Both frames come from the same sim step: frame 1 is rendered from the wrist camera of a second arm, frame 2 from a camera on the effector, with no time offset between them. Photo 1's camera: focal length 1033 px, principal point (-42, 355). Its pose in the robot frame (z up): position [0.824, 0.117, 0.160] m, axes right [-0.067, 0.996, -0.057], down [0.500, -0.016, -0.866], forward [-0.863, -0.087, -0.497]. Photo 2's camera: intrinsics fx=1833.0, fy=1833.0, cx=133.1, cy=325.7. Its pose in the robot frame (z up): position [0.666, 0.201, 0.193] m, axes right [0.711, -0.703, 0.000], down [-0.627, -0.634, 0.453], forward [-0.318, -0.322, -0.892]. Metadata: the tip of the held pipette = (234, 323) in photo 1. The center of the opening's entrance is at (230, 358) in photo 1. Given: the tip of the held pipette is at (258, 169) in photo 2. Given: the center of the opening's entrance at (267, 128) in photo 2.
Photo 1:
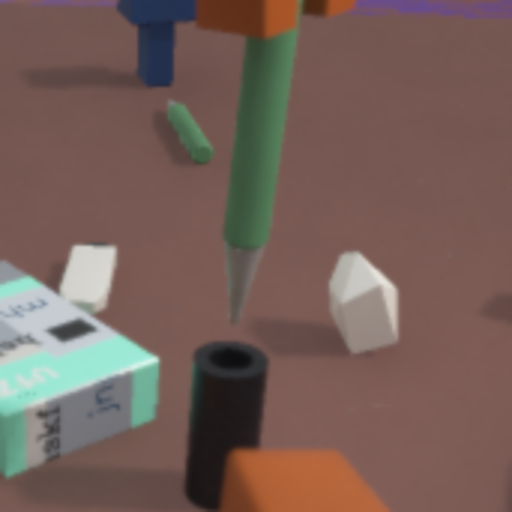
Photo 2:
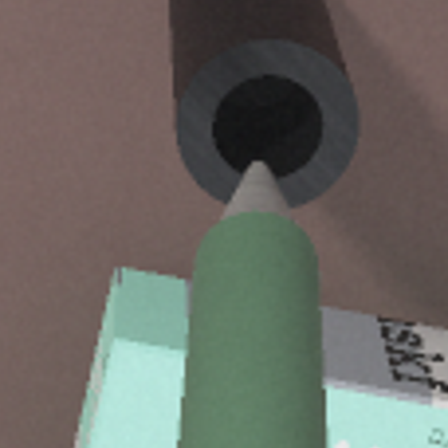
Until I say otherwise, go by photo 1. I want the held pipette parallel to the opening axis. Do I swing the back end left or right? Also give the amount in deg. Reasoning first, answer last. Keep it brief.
Leading end at (234, 323)
50 mm back along its center line: (266, 76)
If it were straight, that would be at (255, 80)
The difference has a component of 10.9 px right
At about 5.71 px/mm, that's 10.9 / 5.71 = 1.9 mm
Its back end leans asin(1.9 / 50) = 2° that way, so its leading end points left
=> 2 deg left

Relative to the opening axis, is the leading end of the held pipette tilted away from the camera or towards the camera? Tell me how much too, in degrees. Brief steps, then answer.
Leading end at (234, 323)
50 mm back along its center line: (266, 76)
If it were straight, that would be at (255, 80)
The difference has a component of 4.3 px away from the camera
At about 1.5 px/mm, that's 4.3 / 1.5 = 2.9 mm
Its back end leans asin(2.9 / 50) = 3° that way, so its leading end points towards the camera
=> 3 deg towards

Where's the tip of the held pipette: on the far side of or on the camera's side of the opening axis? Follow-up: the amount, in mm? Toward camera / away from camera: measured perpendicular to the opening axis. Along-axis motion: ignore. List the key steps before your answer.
Photo 1: leading end at (234, 323), opening at (230, 358)
Photo 2: leading end at (258, 169), opening at (267, 128)
Let g be the gap along the axis, d the offset away from photo 1's camera, and s the offset to the right in photo 1
s ≈ 0.1 mm
In photo 1 it looks 7.2 mm out along the axis: 0.87 g + 0.5 d = 7.2
In photo 2 it looks -1.3 mm across the axis (right is positive): -0.93 d - 0.37 s = -1.3
Solving: g = 7.5 mm, d = 1.4 mm
=> 1.4 mm to the far side
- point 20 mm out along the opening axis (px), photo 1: (238, 271)
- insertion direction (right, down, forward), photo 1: [0.06, 0.87, 0.50]
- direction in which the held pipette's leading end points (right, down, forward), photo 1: [0.01, 0.89, 0.46]
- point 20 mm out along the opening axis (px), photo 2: (285, 225)
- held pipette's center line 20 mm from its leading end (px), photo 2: (256, 277)
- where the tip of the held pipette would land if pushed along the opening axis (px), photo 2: (253, 135)
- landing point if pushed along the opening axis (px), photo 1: (231, 355)

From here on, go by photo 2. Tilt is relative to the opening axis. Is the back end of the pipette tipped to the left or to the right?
left

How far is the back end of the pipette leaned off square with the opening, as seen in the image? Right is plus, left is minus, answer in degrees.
-4°
